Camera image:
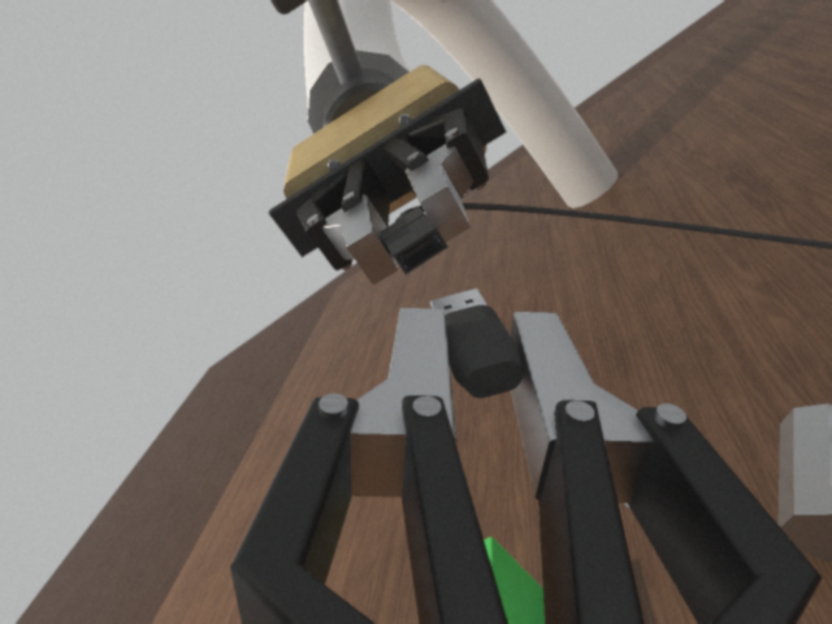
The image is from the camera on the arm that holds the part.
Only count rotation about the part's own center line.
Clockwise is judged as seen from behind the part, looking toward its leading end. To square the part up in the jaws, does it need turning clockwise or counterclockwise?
Clockwise
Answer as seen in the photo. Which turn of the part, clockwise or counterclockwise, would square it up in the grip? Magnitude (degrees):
15.1 degrees clockwise
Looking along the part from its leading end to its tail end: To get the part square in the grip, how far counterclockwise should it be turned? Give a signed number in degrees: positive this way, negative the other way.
15.1
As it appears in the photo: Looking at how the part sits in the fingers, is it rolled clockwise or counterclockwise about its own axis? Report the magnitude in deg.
15.1 degrees counterclockwise
